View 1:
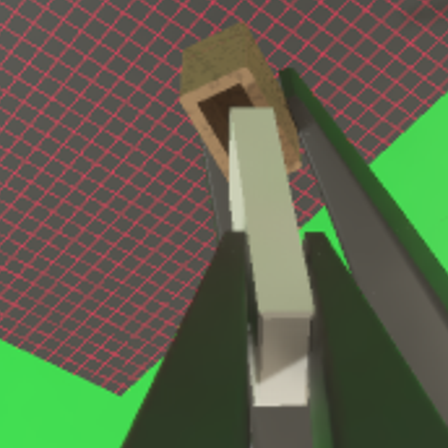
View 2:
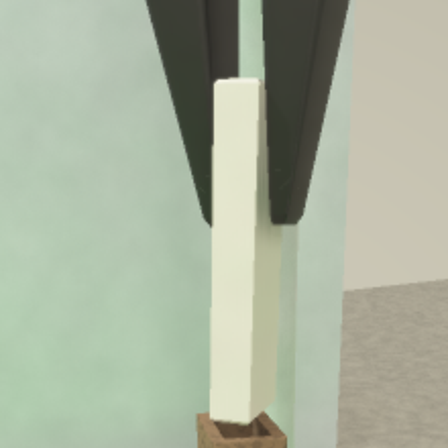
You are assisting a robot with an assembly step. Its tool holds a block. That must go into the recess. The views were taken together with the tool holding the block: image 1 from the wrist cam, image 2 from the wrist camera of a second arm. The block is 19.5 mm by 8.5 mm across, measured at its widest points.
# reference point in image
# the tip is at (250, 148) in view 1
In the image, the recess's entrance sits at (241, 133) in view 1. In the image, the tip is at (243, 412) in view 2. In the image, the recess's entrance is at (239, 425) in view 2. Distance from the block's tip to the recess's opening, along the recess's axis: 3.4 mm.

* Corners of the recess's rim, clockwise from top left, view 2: (209, 415), (252, 412), (272, 435), (224, 439)
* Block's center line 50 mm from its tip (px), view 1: (274, 302)

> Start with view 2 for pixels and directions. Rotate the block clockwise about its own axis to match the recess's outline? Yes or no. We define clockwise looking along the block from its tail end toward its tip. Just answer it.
No
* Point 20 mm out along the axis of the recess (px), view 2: (237, 333)

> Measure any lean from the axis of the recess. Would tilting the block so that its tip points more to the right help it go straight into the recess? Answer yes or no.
yes

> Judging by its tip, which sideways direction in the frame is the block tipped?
Left
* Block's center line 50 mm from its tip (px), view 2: (250, 165)
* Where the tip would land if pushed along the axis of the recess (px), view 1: (249, 140)

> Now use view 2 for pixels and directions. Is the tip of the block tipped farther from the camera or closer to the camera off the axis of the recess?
Farther

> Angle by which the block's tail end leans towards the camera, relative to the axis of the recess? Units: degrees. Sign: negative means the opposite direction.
2.0
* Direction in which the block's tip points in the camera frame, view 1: [-0.06, -0.53, 0.84]

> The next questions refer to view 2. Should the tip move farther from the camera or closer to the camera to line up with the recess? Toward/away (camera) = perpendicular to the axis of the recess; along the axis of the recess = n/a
Farther

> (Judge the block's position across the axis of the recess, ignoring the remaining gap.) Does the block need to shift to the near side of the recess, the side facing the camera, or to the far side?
far
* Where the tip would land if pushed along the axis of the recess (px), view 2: (244, 427)

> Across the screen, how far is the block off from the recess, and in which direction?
1.1 mm to the right

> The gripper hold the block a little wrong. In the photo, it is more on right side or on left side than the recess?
Right side
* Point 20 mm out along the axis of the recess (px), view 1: (244, 183)

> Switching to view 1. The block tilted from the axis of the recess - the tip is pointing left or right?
Left

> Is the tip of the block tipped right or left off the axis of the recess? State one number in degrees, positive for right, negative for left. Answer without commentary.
-3.0
